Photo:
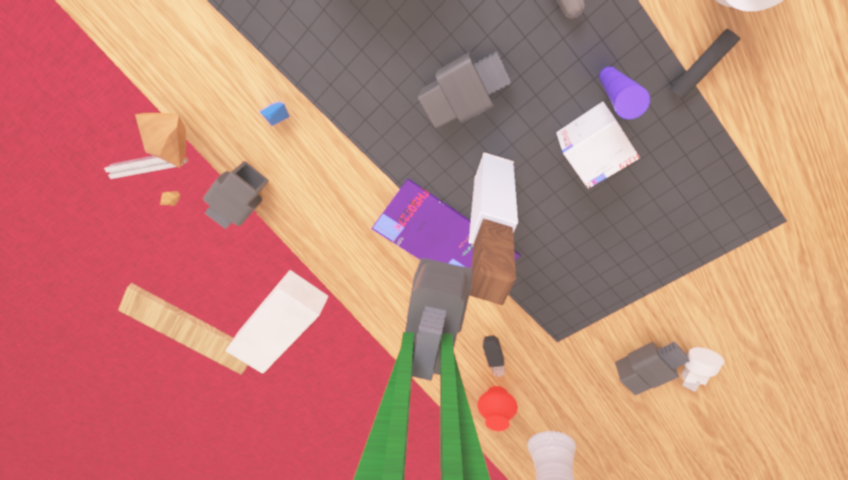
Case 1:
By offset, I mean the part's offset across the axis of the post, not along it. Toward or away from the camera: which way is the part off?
Toward the camera
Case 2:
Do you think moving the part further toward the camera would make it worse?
Yes
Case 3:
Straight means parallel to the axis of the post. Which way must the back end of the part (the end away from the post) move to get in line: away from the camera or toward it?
Away from the camera
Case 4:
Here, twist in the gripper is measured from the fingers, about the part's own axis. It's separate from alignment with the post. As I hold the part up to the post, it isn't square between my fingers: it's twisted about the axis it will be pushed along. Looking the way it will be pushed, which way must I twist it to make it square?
Counterclockwise
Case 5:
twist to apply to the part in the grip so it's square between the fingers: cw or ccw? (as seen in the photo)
ccw
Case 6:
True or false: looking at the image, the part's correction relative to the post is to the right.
True
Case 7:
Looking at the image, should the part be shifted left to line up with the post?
No
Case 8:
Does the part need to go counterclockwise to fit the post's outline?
No
